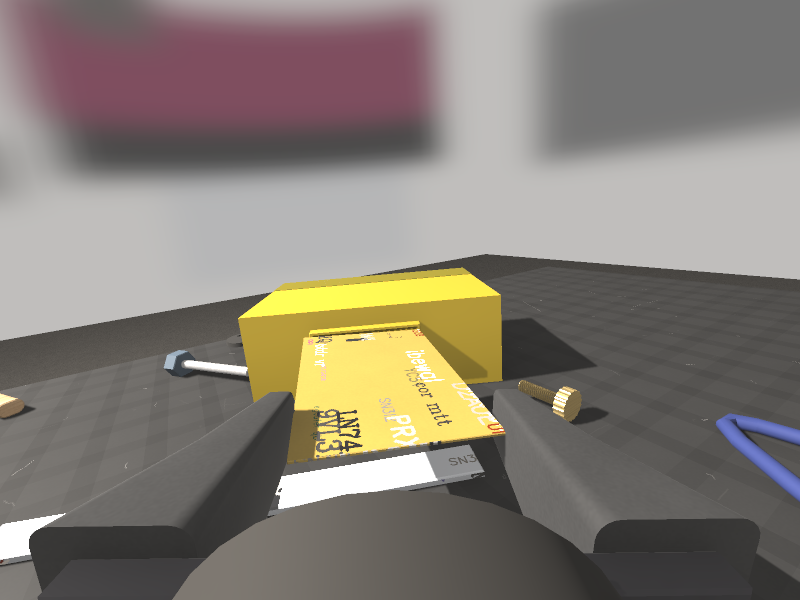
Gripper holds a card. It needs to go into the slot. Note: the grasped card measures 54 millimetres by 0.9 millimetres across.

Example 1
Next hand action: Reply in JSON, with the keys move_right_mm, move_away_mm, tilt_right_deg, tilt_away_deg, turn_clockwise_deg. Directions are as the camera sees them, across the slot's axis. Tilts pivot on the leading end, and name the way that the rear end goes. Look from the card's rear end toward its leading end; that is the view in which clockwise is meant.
{"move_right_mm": 0.8, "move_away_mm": 4.8, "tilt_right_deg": -9, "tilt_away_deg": 2, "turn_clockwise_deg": -4}
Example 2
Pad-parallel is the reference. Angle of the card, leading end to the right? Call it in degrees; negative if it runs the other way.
-11
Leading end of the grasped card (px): (363, 334)
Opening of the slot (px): (365, 332)
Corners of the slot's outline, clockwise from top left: (314, 335), (415, 326), (415, 328), (314, 338)
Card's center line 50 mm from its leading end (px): (379, 381)
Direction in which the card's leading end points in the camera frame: [-0.19, -0.21, 0.96]
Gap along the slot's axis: 17 mm
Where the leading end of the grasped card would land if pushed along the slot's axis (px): (364, 323)
